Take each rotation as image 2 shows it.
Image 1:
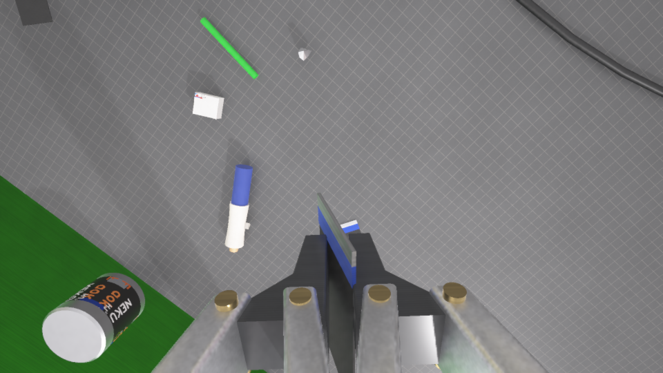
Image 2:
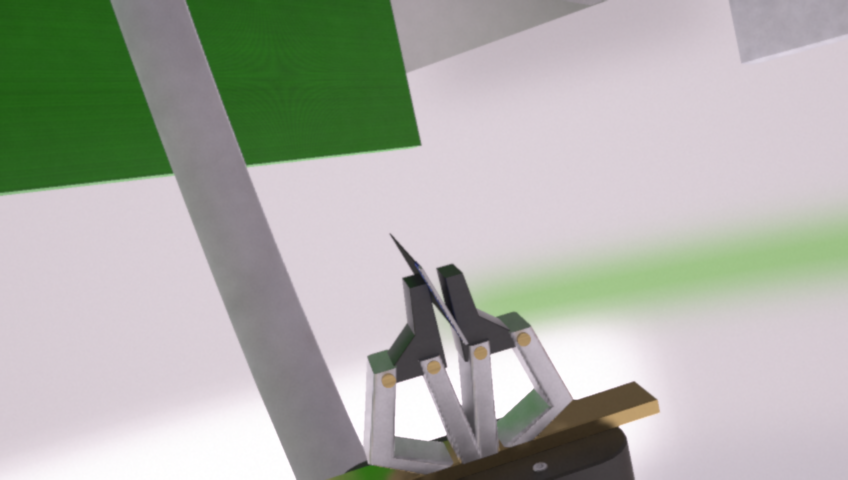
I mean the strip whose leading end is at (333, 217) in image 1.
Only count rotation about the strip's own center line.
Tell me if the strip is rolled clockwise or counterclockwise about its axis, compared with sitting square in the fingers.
Counterclockwise
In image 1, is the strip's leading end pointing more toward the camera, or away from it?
Toward
